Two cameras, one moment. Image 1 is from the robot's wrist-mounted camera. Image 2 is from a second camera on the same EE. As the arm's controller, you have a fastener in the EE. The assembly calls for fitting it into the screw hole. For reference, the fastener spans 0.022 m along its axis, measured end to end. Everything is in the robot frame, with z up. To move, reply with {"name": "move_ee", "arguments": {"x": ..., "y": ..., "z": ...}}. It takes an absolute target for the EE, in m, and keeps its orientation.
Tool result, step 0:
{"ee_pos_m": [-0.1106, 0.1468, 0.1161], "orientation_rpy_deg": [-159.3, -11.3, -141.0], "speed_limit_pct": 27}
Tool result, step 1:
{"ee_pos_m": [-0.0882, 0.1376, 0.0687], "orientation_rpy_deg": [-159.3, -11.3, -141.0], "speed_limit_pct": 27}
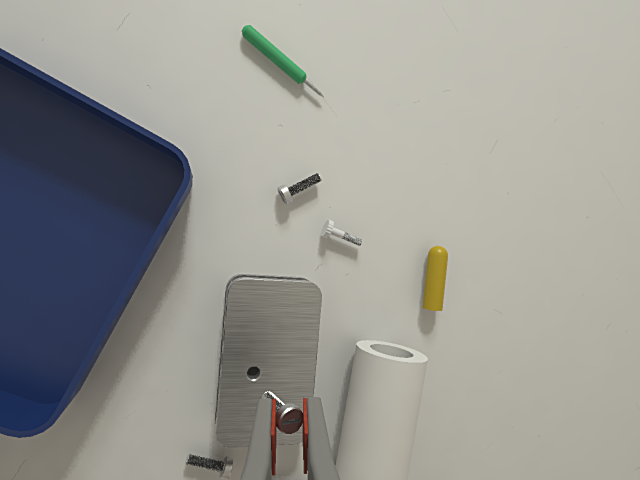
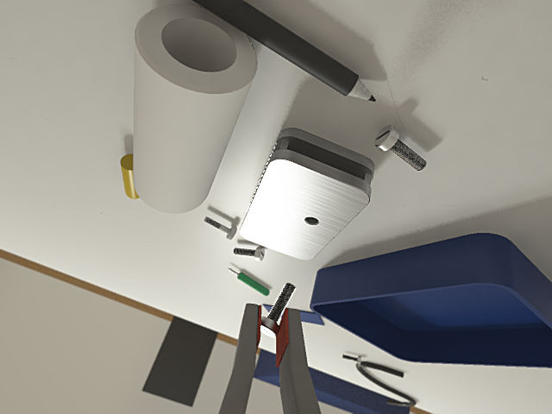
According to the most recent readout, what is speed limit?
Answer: 27%
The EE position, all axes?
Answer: [-0.0882, 0.1376, 0.0687]
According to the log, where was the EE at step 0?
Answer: [-0.1106, 0.1468, 0.1161]
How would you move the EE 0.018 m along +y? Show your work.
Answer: Now at [-0.0882, 0.1376, 0.0687]
Move by [0.0000, 0.0180, 0.0000]
x: -0.0882 + 0.0000 = -0.0882
y: 0.1376 + 0.0180 = 0.1556
z: 0.0687 + 0.0000 = 0.0687
Answer: {"name": "move_ee", "arguments": {"x": -0.0882, "y": 0.1556, "z": 0.0687}}
